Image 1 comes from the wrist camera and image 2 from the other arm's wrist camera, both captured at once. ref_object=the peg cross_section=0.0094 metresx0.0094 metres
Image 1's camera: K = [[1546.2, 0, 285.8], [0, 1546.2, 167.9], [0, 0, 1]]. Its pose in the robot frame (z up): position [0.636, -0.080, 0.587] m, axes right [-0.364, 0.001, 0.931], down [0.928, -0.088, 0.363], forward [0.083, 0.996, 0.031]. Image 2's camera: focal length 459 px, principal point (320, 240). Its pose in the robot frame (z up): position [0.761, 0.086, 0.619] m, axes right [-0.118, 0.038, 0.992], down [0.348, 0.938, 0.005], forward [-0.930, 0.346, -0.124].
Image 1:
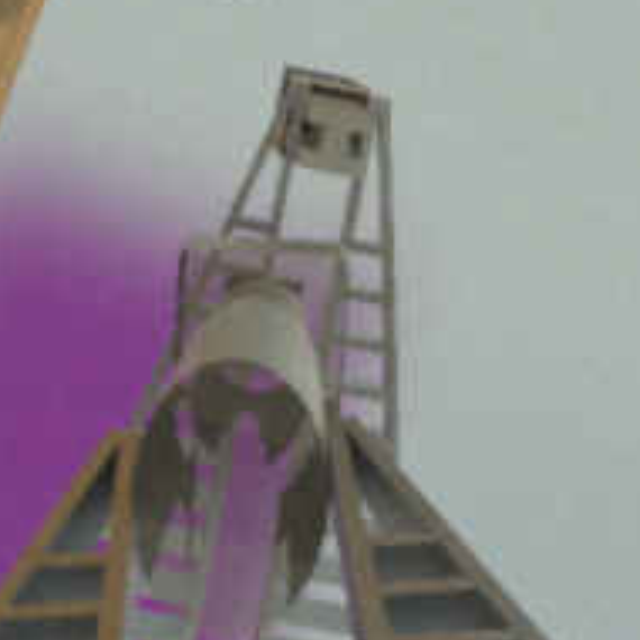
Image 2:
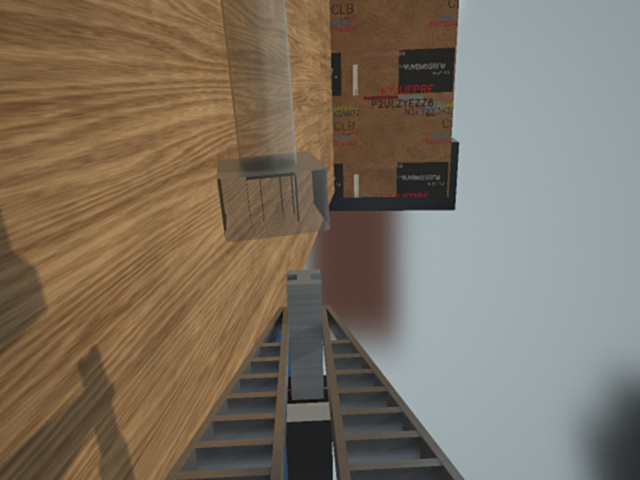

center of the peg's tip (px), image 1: (335, 141)
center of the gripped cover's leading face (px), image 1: (263, 316)
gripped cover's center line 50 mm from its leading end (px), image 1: (245, 415)
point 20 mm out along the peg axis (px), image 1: (343, 152)
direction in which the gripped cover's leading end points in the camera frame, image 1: [0.02, -0.09, 1.00]
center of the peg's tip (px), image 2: (303, 276)
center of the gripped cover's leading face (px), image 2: (273, 221)
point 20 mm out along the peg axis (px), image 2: (301, 206)
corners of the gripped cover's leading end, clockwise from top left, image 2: (224, 212), (312, 203), (331, 230), (225, 243)
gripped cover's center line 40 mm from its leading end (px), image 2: (253, 10)
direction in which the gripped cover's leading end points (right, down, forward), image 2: [0.05, 0.93, 0.36]
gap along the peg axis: 23 mm
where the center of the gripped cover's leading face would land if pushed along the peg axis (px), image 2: (279, 318)
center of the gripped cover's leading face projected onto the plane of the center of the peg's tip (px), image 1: (262, 285)
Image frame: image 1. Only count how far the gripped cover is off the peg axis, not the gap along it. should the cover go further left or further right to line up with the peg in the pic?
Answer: further right
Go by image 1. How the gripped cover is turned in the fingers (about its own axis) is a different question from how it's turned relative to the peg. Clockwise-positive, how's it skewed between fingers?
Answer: +6°
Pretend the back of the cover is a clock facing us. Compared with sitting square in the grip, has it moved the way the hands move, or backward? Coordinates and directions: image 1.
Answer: It has moved the way the hands move, 6°.
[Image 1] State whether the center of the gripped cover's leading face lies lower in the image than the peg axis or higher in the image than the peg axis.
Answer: lower
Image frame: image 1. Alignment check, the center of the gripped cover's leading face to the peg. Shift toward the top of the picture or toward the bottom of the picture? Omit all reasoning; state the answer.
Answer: up
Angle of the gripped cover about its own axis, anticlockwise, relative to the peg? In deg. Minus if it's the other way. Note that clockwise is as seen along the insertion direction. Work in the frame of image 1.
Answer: +8
